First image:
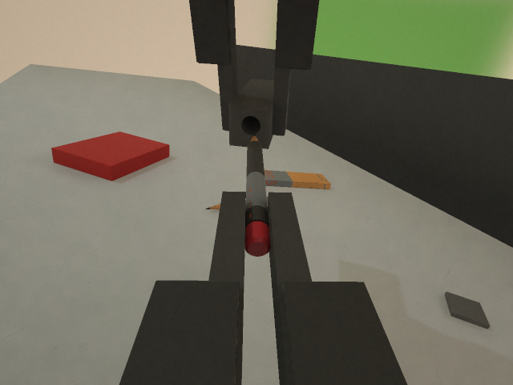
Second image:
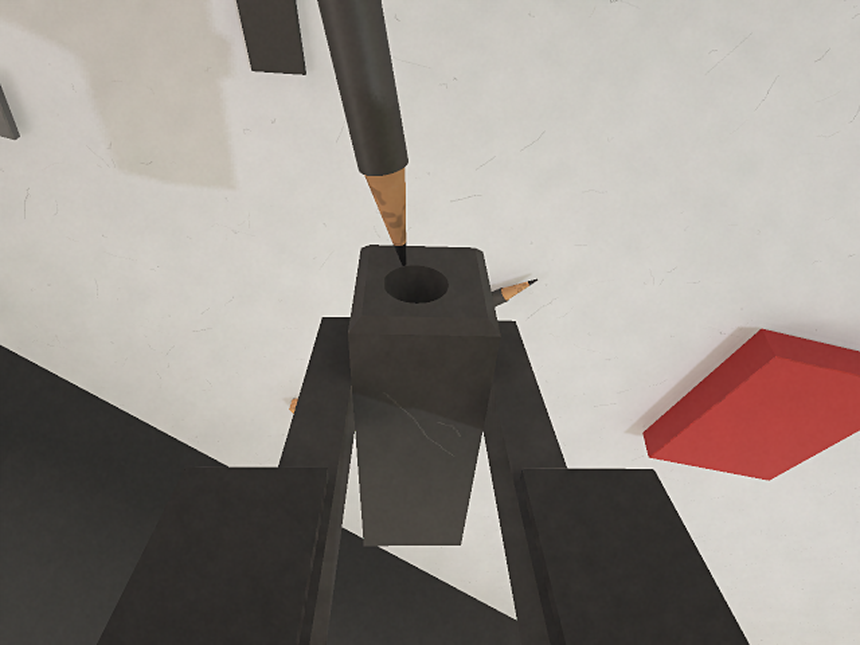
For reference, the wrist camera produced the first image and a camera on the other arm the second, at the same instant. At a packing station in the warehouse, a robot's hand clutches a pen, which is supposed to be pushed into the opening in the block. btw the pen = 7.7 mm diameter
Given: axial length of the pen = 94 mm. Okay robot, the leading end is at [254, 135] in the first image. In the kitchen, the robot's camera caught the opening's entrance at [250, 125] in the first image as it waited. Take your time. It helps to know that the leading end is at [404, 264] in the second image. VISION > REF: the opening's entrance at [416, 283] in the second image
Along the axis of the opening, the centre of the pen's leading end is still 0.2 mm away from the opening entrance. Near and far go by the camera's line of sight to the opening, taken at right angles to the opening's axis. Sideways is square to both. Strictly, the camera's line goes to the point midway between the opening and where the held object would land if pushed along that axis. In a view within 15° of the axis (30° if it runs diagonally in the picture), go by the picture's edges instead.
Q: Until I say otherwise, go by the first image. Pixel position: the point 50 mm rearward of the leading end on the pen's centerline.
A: [255, 177]
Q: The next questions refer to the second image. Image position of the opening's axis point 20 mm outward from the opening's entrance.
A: [420, 166]
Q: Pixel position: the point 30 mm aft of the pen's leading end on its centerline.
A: [366, 80]
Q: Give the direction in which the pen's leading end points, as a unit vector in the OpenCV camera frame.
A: [0.14, 0.74, 0.65]
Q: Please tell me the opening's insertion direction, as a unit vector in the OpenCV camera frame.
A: [-0.05, 0.77, 0.64]
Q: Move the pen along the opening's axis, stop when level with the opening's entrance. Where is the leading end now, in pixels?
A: [404, 265]
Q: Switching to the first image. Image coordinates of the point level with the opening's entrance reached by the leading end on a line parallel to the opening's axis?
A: [254, 135]
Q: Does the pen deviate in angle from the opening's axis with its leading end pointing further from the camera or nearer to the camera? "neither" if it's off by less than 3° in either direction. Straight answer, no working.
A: Further
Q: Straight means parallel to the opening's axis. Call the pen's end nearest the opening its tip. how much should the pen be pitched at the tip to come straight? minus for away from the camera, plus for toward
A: +6°
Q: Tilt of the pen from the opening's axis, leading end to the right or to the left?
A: Left
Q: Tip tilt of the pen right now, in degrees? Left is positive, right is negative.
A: +9°
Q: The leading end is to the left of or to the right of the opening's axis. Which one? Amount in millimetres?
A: Right, 4.1 mm
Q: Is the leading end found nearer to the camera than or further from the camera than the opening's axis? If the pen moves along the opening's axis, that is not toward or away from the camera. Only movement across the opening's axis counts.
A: Further
